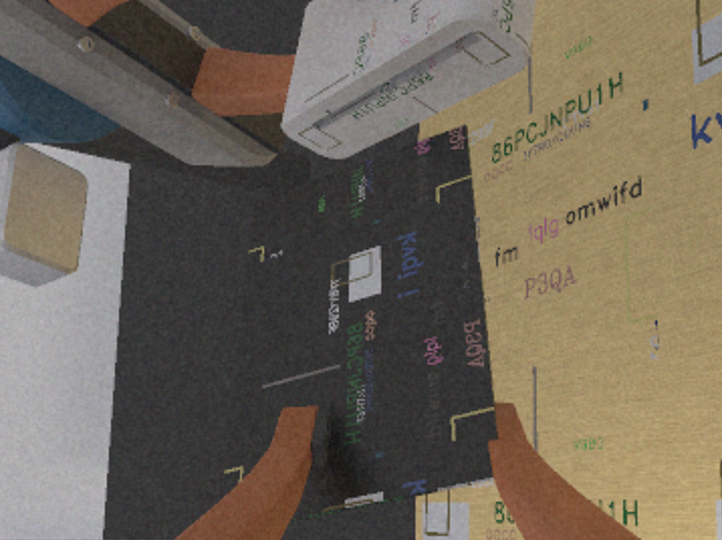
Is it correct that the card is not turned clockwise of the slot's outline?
No
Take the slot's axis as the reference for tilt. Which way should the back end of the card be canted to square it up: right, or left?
It should be canted left.
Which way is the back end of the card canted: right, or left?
It's canted right.
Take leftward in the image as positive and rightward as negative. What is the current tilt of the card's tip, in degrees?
7°
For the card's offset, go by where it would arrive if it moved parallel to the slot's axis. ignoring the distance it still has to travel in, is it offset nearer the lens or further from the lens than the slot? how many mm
further from the lens, 7 mm
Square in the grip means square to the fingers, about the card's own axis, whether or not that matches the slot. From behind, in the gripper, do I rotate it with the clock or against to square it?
with
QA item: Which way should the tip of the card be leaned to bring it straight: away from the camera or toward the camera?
The tip should be leaned 20° toward the camera.
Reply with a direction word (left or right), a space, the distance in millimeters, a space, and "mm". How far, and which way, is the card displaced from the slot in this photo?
left 4 mm
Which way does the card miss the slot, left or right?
left
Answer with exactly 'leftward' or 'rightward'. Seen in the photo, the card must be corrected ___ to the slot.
rightward
